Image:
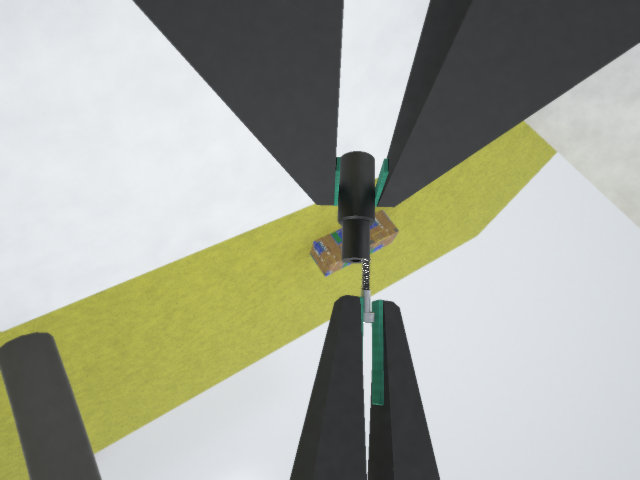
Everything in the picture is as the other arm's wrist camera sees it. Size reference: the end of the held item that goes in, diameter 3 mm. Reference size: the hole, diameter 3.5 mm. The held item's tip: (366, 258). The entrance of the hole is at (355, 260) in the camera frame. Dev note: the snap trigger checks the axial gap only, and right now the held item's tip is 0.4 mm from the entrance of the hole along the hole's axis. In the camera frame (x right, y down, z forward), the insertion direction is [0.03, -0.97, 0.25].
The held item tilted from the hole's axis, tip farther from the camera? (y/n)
No
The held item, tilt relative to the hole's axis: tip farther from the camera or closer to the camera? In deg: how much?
10° closer
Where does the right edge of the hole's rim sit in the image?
(361, 260)
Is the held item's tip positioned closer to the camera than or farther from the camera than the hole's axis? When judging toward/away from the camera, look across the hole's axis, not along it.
Closer
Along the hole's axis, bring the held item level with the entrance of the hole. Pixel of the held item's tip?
(366, 257)
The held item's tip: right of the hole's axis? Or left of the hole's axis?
Right
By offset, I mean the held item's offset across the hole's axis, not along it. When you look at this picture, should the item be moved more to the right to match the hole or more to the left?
left
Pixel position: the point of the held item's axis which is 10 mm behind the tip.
(365, 292)
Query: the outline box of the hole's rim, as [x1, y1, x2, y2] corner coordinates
[350, 259, 361, 261]
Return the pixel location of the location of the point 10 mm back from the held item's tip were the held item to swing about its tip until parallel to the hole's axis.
(365, 292)
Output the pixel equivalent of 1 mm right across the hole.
3.2
